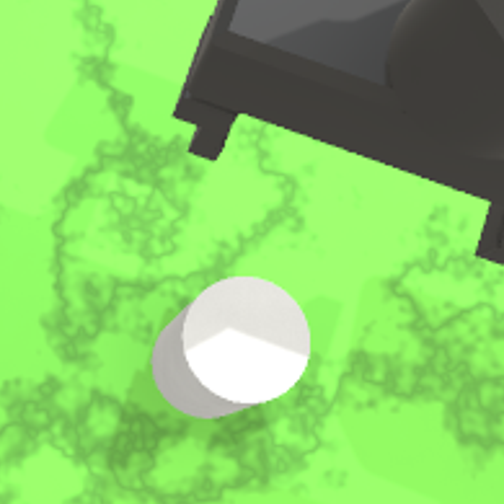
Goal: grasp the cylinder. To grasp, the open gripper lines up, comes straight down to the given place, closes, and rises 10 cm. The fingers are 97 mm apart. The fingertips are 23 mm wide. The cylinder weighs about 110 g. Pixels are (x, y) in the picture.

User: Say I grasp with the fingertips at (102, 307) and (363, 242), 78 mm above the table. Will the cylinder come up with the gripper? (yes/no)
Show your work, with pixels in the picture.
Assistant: Way in: clear.
Between the pads: nothing. They close 6 mm short of it.
Answer: no
